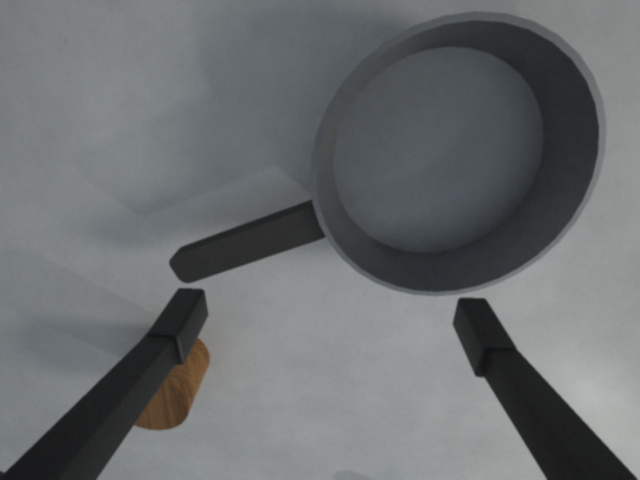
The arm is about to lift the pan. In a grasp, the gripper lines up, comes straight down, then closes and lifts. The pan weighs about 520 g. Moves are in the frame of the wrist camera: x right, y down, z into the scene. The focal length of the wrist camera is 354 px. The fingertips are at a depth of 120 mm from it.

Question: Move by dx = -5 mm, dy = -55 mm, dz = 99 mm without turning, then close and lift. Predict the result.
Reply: It swings in the fingers, since they grip too far from its center of mass.

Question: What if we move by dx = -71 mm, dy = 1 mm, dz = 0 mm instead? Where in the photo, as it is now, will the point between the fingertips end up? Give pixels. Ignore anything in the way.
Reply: (119, 309)

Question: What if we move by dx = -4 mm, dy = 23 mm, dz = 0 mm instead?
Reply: (316, 374)
